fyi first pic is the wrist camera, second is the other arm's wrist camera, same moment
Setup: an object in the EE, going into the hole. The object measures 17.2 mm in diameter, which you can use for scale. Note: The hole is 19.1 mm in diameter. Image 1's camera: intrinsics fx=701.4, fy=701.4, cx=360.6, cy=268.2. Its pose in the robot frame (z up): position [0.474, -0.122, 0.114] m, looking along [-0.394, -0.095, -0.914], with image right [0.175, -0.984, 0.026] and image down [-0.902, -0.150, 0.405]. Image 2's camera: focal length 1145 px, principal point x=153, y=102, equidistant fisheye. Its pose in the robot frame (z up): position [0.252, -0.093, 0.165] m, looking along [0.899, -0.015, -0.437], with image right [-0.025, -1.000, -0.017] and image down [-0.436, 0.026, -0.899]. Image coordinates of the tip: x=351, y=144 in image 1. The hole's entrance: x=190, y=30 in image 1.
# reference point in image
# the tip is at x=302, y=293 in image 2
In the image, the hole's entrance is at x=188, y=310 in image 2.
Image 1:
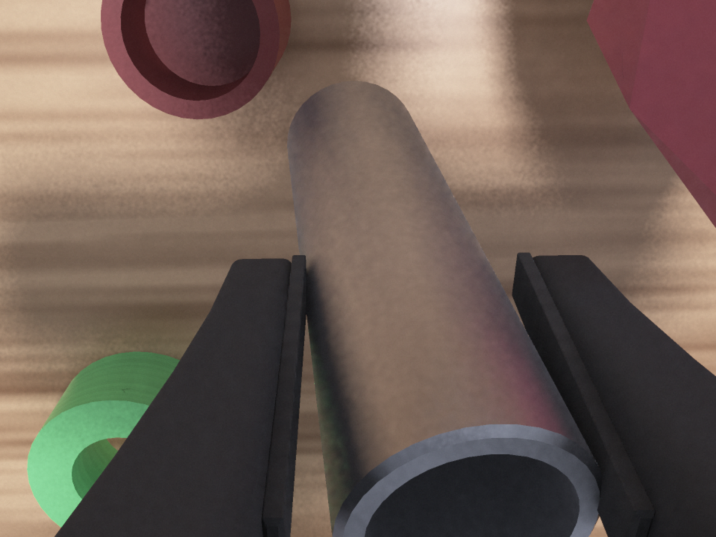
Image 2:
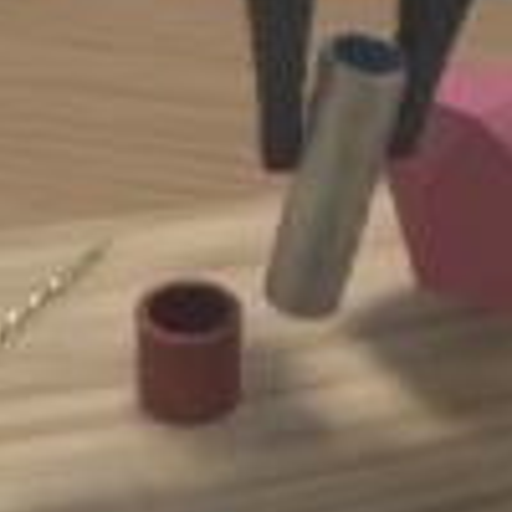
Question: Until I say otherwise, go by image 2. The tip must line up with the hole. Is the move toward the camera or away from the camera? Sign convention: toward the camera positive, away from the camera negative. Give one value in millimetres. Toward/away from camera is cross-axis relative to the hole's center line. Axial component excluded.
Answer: -7
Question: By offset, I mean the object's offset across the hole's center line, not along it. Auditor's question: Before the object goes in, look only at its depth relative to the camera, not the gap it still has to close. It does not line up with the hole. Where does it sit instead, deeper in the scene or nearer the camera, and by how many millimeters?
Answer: Nearer the camera, 7 mm
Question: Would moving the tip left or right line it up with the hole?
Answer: Left
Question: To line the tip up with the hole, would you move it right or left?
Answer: Left
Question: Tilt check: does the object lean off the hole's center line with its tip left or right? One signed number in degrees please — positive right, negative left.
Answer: -8
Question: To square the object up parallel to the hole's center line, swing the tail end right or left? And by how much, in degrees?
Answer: Left, 8°
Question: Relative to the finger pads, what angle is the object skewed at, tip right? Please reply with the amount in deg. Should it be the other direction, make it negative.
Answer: -6
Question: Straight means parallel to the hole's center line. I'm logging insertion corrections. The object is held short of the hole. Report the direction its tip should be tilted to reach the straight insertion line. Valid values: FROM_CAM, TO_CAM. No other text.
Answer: TO_CAM
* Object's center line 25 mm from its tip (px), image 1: x=381, y=239
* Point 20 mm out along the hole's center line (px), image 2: x=188, y=235
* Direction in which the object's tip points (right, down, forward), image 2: [-0.12, 0.83, 0.55]
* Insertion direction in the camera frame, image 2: [0.02, 0.90, 0.44]
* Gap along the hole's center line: 10 mm
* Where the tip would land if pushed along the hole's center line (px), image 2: x=299, y=331
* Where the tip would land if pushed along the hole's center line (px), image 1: x=350, y=127
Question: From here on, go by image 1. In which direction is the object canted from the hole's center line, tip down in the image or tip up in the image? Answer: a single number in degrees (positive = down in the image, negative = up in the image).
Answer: -9
